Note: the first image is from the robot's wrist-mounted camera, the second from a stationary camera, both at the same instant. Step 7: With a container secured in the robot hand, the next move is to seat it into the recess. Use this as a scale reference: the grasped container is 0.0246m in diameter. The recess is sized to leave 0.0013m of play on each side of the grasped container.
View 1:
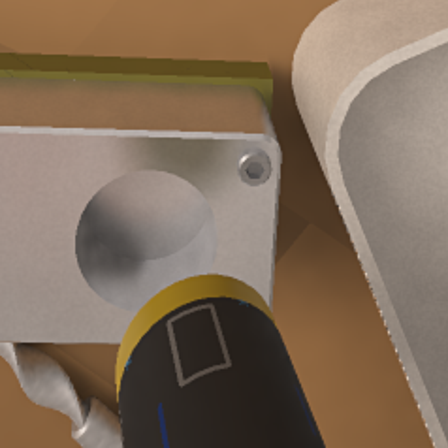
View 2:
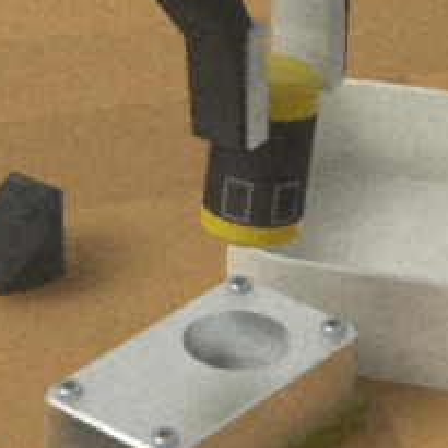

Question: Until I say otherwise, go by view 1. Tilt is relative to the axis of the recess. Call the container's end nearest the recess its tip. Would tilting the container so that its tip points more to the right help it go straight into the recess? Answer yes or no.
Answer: yes
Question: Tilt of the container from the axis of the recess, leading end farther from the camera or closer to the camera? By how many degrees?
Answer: 0°
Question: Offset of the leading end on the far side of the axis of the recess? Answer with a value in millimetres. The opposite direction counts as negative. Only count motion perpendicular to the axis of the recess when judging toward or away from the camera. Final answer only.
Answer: -2.5
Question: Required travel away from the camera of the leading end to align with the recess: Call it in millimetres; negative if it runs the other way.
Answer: 2.5
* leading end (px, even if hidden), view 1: [195, 346]
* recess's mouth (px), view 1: [146, 241]
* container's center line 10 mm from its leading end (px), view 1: [211, 408]
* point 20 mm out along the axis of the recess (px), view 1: [145, 329]
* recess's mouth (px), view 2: [237, 340]
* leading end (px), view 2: [249, 231]
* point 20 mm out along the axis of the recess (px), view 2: [239, 270]
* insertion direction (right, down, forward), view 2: [-0.01, 0.87, 0.50]
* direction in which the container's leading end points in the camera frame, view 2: [-0.10, 0.91, 0.39]
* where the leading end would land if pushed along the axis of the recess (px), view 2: [246, 323]
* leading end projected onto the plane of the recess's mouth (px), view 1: [187, 225]
